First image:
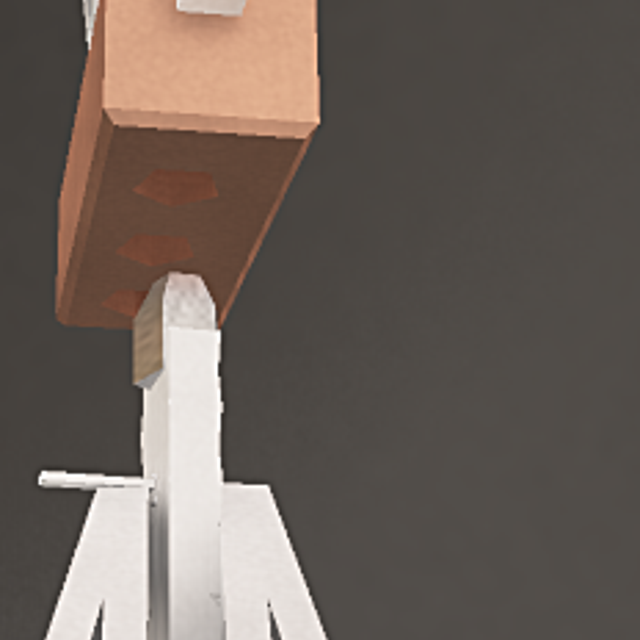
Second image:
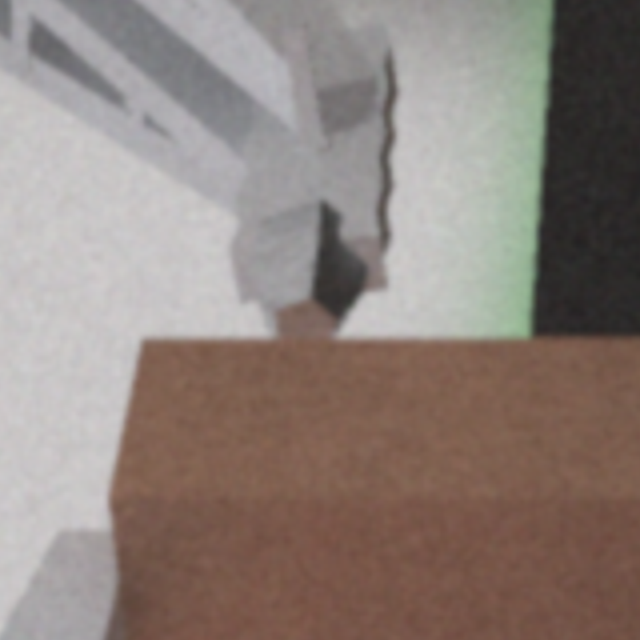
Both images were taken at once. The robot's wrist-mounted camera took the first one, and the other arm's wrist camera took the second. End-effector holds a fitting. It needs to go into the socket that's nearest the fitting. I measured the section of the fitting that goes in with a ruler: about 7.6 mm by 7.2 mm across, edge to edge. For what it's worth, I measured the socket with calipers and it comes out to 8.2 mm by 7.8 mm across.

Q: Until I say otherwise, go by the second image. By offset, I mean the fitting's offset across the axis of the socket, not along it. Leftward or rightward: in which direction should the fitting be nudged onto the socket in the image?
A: Rightward
